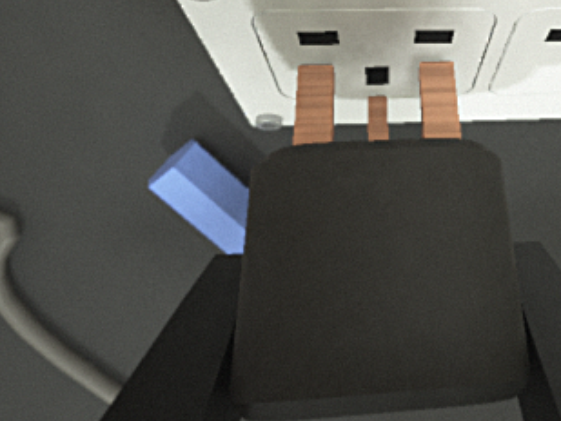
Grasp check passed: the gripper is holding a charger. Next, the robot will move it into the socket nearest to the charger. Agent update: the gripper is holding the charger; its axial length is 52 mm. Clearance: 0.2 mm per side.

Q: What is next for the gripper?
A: It's lined up and straight, so push it straight in.
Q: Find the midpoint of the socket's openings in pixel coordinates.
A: (377, 60)
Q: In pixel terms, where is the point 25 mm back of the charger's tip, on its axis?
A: (379, 215)
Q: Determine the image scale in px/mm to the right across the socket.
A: 4.8
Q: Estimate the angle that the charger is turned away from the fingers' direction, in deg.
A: 41
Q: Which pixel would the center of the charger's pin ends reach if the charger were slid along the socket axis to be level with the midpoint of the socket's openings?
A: (376, 60)
